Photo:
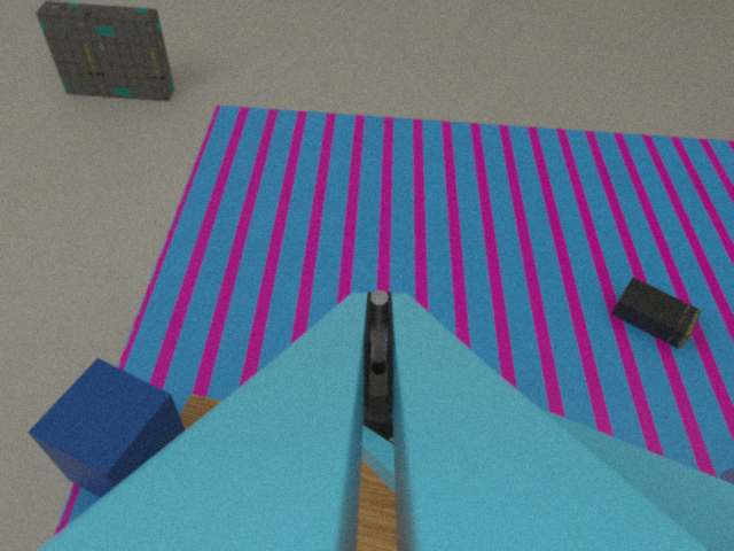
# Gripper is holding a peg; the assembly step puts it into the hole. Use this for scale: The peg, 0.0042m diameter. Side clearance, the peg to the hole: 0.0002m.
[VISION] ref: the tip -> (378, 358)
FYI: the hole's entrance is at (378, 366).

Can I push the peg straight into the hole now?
Yes. It's lined up and straight, so guide it straight in.

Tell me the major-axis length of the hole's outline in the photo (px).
15

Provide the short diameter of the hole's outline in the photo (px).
14

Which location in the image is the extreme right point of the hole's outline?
(386, 367)

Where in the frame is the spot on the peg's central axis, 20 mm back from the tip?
(379, 325)

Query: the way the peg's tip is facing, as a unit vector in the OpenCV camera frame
[0.01, 0.55, 0.84]

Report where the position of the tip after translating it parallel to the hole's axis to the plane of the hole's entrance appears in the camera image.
(378, 367)
